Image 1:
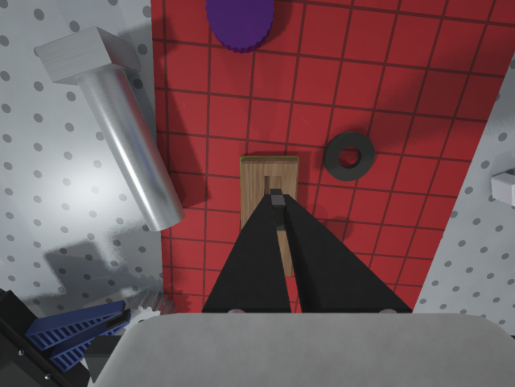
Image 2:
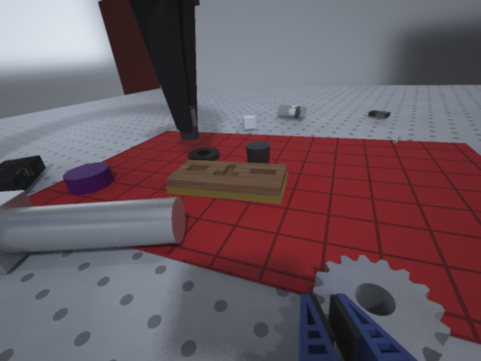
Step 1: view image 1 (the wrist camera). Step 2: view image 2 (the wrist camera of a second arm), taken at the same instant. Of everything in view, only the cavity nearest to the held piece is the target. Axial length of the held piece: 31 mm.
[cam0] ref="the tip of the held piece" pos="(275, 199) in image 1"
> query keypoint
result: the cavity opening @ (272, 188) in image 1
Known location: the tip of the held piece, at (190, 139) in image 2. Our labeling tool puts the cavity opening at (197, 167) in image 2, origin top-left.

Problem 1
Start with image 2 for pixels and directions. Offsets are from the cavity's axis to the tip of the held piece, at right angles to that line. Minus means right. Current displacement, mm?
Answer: 2.1 mm
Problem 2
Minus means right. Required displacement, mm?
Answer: -2.1 mm
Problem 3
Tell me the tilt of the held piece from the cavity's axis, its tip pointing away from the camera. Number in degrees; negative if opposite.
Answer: 0
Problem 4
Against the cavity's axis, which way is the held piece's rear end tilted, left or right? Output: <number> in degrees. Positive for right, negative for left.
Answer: 0
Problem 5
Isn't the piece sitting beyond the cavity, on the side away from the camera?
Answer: Yes
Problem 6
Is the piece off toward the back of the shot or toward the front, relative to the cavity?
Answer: Toward the back
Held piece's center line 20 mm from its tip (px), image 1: (277, 210)
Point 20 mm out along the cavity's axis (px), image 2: (194, 149)
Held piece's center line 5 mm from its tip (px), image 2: (189, 134)
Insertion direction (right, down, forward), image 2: [0.08, 0.88, 0.47]
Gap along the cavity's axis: 30.5 mm
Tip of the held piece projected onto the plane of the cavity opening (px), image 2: (195, 167)
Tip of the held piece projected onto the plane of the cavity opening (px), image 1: (272, 185)
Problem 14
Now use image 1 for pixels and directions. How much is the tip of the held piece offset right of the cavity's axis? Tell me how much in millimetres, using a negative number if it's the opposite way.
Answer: 0.5
